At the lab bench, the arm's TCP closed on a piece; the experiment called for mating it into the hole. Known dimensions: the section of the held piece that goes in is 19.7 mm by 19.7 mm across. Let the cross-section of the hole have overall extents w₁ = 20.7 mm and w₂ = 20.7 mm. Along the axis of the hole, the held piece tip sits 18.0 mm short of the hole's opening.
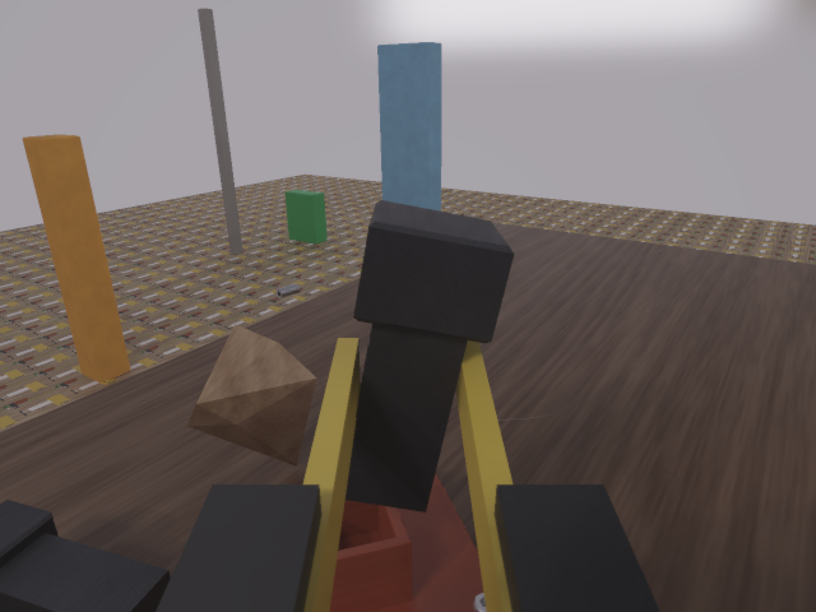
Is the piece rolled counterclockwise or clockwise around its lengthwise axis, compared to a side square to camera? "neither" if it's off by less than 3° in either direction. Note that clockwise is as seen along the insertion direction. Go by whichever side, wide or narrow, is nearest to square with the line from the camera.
counterclockwise
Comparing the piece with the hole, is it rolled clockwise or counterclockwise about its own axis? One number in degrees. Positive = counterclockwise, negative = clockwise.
-16
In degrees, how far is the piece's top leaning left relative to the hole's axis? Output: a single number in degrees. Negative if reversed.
-12
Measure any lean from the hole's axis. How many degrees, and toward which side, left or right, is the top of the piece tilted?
12 degrees, right
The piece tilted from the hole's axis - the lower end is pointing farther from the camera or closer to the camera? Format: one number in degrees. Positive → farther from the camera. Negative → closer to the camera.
-1
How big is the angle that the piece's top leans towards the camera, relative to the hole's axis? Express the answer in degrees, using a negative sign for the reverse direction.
-1
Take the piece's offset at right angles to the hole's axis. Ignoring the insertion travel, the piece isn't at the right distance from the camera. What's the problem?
It's too close to the camera.
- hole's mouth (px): [349, 516]
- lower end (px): [385, 479]
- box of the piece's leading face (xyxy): [340, 449, 425, 512]
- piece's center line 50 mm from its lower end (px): [425, 287]
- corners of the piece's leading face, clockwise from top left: [348, 449], [423, 461], [425, 512], [340, 499]
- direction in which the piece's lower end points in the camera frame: [-0.19, 0.93, 0.32]
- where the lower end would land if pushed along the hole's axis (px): [387, 536]
